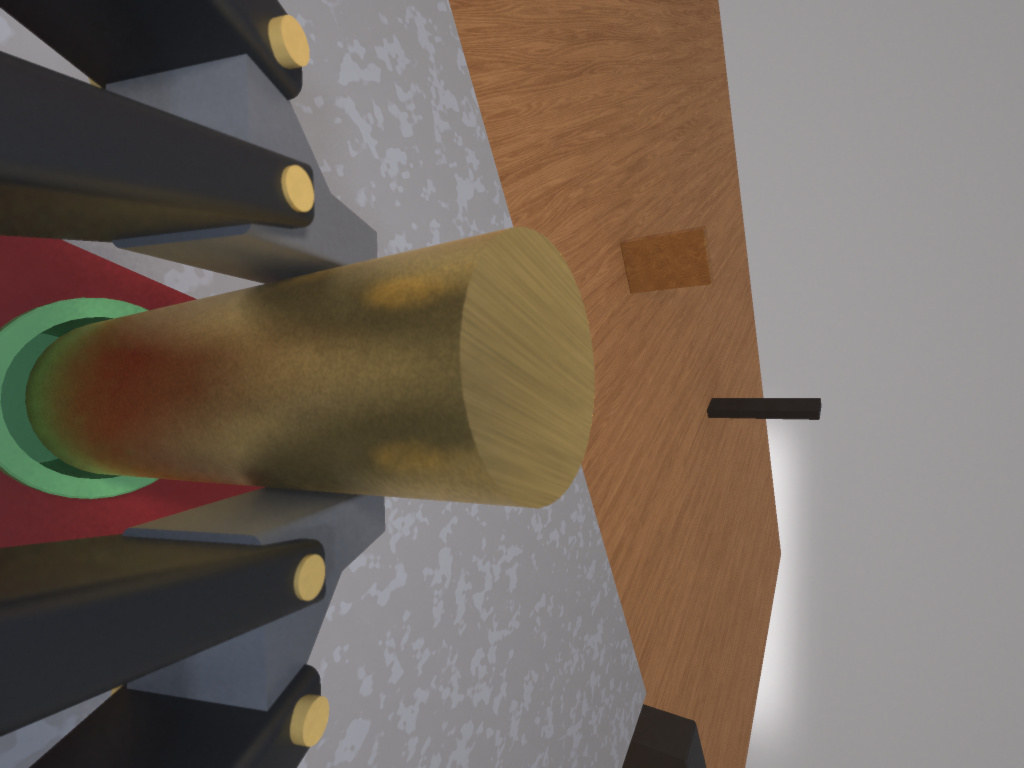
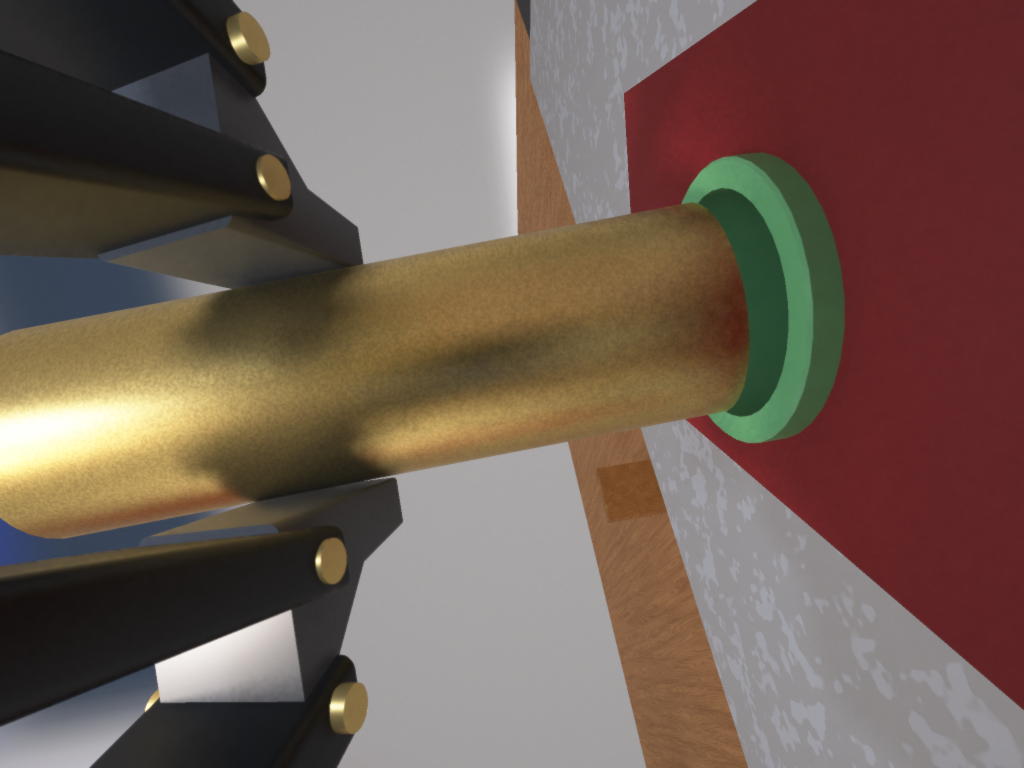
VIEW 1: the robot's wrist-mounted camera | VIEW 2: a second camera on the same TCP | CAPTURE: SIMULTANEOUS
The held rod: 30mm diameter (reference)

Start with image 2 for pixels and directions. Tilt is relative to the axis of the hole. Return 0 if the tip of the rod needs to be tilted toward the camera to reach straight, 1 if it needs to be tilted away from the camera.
1

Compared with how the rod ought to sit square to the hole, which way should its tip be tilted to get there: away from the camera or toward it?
Away from the camera

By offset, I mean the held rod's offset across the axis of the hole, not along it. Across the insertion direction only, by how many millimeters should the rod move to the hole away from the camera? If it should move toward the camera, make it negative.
-1.4 mm

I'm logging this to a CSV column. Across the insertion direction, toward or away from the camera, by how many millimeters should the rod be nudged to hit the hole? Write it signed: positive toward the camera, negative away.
1.4

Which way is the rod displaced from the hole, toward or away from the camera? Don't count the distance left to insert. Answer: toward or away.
away

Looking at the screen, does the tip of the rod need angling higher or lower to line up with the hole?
Lower

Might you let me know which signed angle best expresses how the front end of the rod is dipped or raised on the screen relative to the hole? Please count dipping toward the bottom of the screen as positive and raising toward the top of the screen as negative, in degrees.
-2.2°
